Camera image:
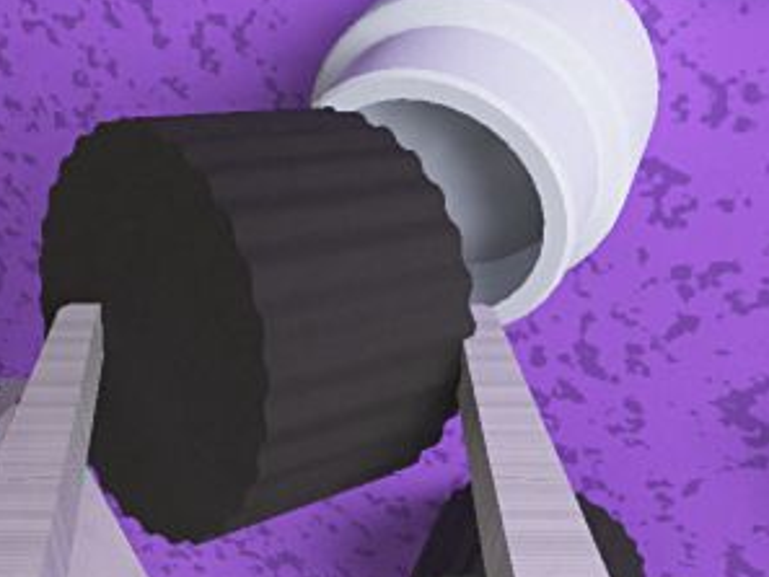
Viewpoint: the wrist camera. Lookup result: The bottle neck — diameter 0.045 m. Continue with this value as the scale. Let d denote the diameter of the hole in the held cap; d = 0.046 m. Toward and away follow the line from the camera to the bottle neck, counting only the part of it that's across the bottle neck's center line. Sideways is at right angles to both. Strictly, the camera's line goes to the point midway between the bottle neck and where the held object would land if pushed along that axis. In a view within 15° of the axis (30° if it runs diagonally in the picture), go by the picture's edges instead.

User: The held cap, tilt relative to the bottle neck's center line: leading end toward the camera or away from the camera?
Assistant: away
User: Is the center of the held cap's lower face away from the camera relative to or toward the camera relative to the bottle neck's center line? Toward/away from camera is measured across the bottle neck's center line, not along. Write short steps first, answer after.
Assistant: Leading end at (331, 296), bottle neck at (419, 214)
Gap along the axis ≈ 21.7 mm
Pushed straight on, it lands at (388, 215)
Its miss has a component of 18.0 px away from the camera
Scale that way ≈ 5.41 px/mm
Offset = 18.0 / 5.41 = 3.3 mm
Answer: away
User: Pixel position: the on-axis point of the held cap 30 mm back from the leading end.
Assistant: (141, 335)
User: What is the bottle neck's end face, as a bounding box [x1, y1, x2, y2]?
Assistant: [287, 77, 566, 332]
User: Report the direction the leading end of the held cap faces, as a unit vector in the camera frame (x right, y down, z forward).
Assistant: [0.78, -0.17, 0.60]
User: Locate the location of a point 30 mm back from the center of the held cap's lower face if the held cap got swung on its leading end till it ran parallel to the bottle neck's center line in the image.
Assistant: (230, 441)
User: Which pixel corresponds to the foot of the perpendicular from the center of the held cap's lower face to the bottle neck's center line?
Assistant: (365, 296)
